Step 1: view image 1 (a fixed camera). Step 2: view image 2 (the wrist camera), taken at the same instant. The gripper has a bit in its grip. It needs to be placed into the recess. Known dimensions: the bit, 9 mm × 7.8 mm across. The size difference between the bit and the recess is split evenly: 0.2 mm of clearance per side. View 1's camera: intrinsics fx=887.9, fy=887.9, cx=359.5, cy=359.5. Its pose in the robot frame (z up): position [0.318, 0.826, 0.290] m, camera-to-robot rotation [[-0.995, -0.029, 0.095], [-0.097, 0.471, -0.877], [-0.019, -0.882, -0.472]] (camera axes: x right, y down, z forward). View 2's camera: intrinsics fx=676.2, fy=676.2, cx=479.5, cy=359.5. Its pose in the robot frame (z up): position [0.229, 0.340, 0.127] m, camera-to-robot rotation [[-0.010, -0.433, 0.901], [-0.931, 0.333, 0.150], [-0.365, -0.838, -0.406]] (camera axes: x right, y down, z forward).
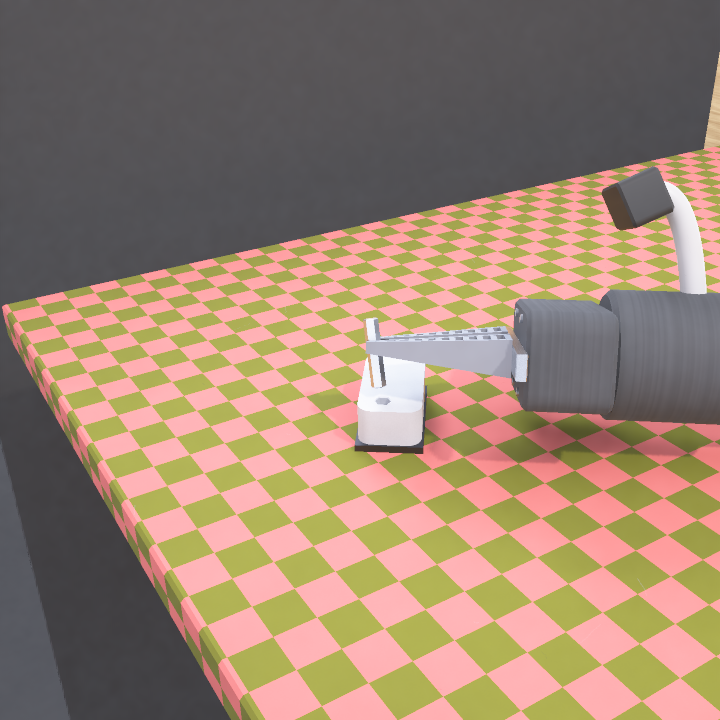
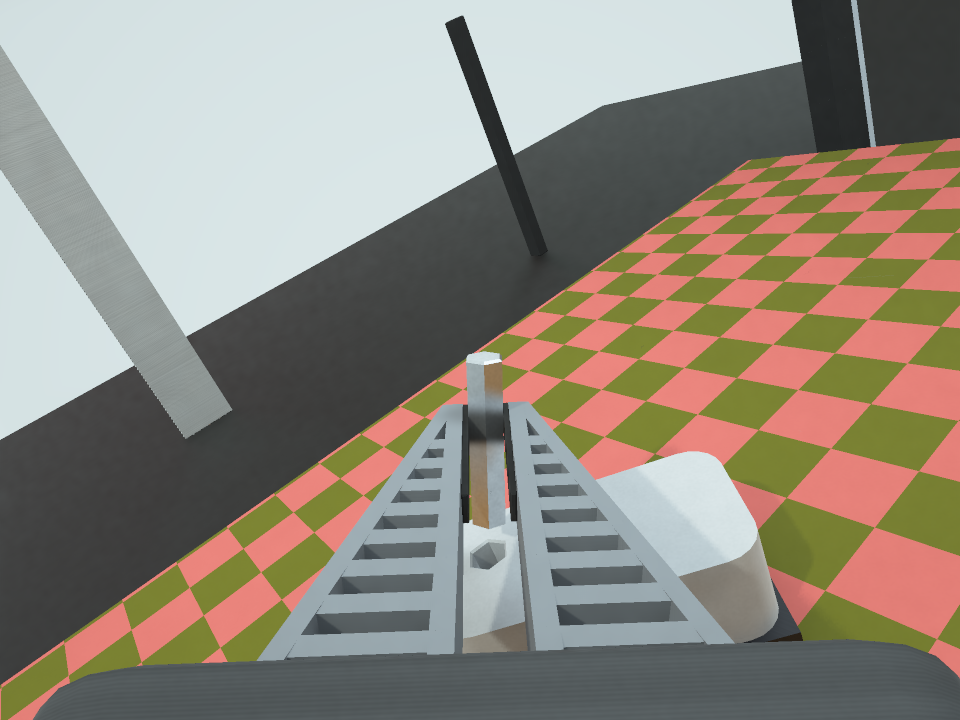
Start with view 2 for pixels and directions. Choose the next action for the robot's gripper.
Tilt the bit's rear end 21.1° to the left and 2.8° toward the viewer, pivoting on its lower end. Move the bit 3.7 mm to the left and 1.5 mm toward the viewer. Then push it straight in.
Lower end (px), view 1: (379, 387)
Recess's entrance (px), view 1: (382, 400)
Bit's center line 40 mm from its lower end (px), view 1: (370, 319)
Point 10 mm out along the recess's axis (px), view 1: (382, 385)
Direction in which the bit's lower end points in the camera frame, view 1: [0.13, 0.98, 0.13]
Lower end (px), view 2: (489, 520)
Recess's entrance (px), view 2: (487, 553)
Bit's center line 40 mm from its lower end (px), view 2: (484, 360)
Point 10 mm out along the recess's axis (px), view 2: (472, 523)
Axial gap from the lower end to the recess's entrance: 7.2 mm
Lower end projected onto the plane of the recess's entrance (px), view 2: (499, 543)
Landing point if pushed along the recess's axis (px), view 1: (379, 397)
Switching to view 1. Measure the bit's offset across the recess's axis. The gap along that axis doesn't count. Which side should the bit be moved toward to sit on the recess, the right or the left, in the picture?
right
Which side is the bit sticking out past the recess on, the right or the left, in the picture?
left
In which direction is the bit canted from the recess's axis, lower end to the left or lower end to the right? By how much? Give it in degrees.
Right, 6.6°
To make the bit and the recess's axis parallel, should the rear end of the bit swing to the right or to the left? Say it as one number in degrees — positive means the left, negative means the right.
-6.6
